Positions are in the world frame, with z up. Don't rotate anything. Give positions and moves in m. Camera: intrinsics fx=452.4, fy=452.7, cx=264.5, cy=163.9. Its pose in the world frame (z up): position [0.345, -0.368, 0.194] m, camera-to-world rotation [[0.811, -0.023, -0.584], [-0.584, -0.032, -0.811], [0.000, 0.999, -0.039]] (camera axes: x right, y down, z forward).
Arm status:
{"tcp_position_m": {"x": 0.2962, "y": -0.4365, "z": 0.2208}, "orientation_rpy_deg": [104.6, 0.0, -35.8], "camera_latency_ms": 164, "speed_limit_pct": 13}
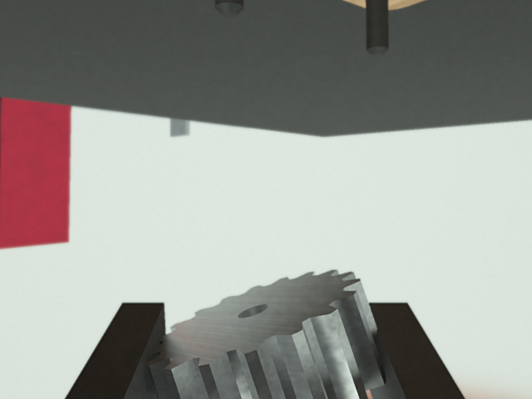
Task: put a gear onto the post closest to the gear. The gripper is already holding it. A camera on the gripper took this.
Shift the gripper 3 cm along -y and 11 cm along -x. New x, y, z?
{"x": 0.1862, "y": -0.4665, "z": 0.2208}
